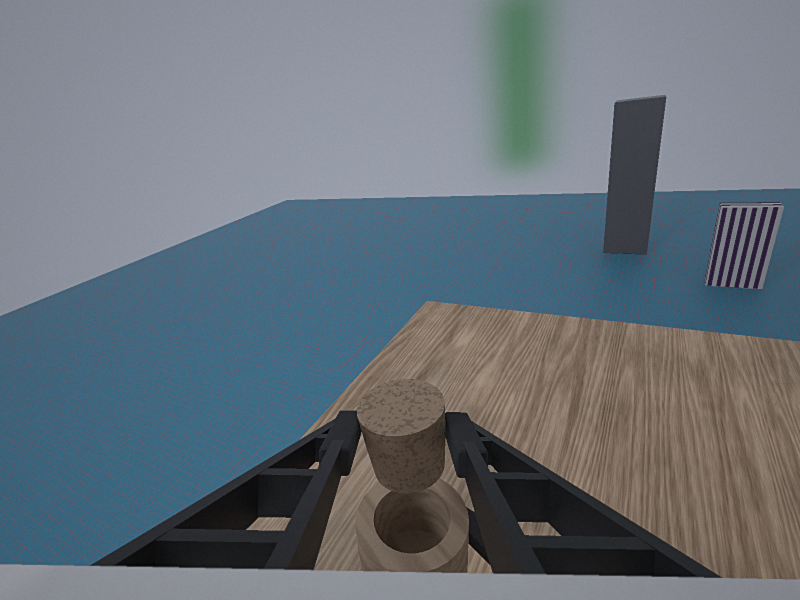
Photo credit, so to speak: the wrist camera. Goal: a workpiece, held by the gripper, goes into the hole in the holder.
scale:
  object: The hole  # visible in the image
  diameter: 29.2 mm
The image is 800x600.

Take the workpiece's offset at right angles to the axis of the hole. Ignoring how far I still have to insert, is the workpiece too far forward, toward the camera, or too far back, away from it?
It's too far back.

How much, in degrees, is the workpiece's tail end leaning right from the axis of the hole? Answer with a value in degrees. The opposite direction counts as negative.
-4
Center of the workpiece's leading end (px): (409, 464)
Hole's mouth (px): (411, 516)
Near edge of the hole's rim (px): (413, 553)
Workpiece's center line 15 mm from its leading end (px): (404, 431)
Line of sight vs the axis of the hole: 39°
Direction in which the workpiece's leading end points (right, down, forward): [0.12, 0.91, 0.40]
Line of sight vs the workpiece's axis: 45°
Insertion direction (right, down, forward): [0.05, 0.91, 0.41]
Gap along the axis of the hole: 23.8 mm
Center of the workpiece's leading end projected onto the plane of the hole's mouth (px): (411, 510)
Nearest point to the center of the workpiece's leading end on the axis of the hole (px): (409, 470)
